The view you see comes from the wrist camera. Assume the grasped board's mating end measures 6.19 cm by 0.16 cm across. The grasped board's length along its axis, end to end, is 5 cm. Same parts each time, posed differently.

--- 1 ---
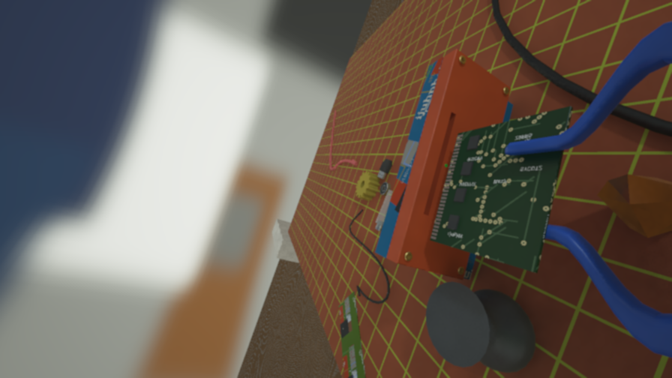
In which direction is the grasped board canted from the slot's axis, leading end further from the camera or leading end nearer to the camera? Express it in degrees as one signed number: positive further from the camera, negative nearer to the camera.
0
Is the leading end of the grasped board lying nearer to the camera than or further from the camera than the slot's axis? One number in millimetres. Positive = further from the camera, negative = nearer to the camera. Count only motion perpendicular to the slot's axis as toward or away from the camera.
-5
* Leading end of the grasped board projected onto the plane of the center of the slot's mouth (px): [433, 185]
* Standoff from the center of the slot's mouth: 9 mm

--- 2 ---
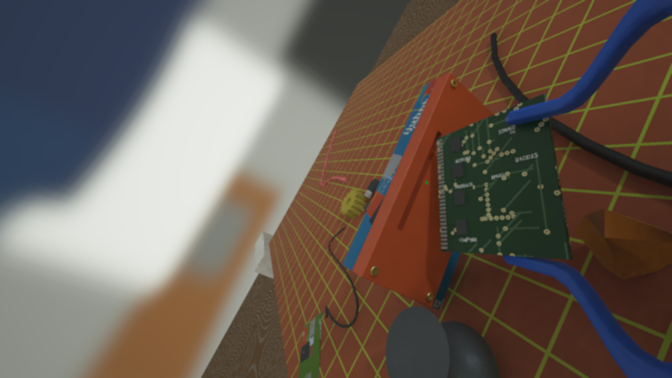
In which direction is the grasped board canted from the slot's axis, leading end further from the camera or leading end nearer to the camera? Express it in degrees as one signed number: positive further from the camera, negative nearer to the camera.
-7
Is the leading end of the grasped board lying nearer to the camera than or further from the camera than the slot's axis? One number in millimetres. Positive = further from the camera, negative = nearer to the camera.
3
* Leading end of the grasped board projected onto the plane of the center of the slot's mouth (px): [426, 192]
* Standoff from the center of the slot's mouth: 10 mm

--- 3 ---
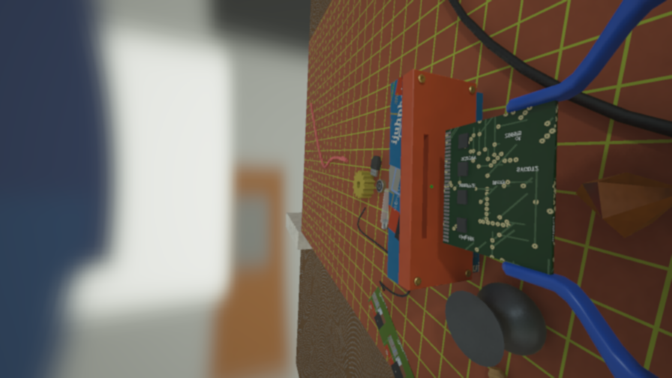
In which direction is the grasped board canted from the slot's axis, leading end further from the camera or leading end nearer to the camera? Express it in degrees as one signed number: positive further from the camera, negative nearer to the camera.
0
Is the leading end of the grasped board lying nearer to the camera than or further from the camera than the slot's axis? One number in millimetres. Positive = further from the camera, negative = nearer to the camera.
0
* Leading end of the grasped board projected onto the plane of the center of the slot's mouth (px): [425, 186]
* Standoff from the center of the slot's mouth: 16 mm
